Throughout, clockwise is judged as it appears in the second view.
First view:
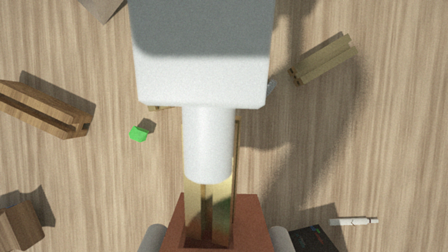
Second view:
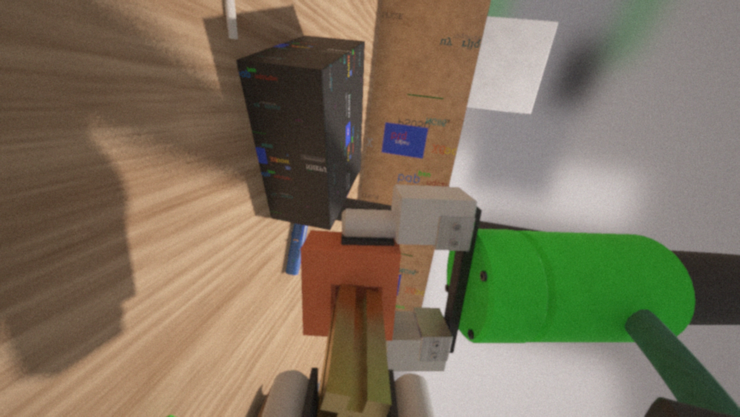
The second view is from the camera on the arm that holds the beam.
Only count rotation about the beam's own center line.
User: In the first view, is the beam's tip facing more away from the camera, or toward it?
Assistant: Away

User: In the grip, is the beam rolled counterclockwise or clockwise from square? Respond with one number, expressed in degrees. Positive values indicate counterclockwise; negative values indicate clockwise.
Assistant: -13
